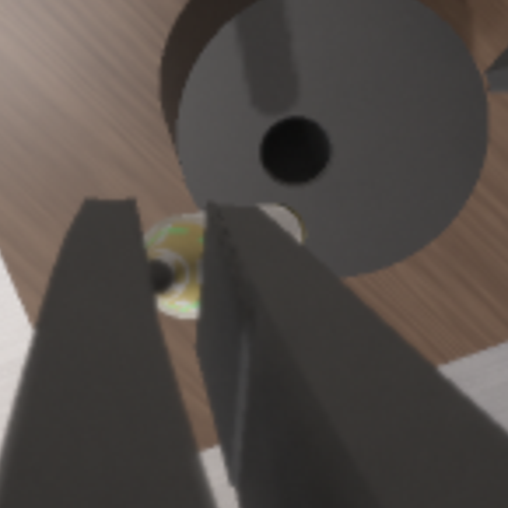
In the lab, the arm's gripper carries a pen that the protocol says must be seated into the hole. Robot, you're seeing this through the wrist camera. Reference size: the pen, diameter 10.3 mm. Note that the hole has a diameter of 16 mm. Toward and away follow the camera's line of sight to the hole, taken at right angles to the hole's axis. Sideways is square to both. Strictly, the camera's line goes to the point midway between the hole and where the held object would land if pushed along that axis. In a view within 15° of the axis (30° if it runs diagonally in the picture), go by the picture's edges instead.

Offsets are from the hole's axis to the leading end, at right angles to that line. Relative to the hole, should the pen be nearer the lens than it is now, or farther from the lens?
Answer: Farther
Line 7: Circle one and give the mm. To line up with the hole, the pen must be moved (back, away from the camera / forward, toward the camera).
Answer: Back, away from the camera, 8 mm
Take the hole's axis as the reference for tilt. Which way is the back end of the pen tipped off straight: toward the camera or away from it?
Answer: The back end is tipped toward the camera.
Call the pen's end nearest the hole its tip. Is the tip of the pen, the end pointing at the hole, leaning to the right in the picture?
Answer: Yes
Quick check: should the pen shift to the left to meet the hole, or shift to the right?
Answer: It should shift to the right.
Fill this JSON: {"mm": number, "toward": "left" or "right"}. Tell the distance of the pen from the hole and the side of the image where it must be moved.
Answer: {"mm": 11, "toward": "right"}
